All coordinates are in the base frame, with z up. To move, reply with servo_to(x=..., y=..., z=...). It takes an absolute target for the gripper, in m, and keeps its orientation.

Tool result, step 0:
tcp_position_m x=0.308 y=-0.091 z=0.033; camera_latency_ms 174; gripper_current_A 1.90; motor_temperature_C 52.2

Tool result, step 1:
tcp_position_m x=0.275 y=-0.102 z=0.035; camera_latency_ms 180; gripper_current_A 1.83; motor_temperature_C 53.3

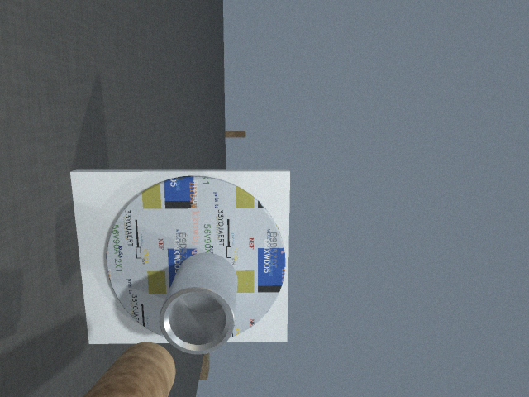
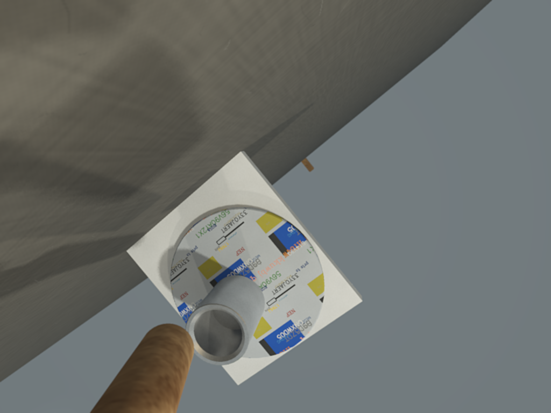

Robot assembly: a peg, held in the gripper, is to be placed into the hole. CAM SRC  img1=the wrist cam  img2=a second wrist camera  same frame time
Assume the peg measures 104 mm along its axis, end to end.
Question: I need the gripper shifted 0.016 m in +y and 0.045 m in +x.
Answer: servo_to(x=0.320, y=-0.086, z=0.035)

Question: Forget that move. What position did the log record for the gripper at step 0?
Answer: x=0.308 y=-0.091 z=0.033
